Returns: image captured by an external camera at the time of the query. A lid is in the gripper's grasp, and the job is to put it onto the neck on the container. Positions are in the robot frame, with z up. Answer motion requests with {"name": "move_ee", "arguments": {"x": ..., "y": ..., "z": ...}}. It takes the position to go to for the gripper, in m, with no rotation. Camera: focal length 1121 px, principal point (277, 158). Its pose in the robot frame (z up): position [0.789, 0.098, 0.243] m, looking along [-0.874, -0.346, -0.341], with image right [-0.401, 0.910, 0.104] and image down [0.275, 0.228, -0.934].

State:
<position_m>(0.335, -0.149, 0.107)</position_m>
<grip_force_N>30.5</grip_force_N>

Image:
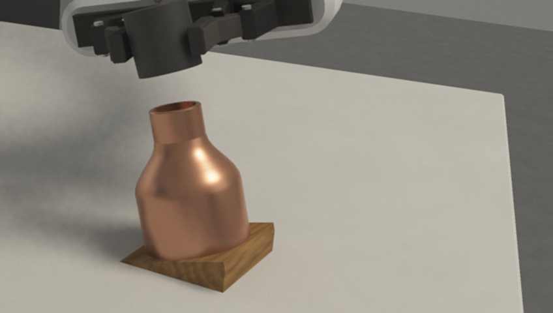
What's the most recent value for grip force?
30.5 N
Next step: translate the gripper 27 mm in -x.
{"name": "move_ee", "arguments": {"x": 0.308, "y": -0.149, "z": 0.107}}
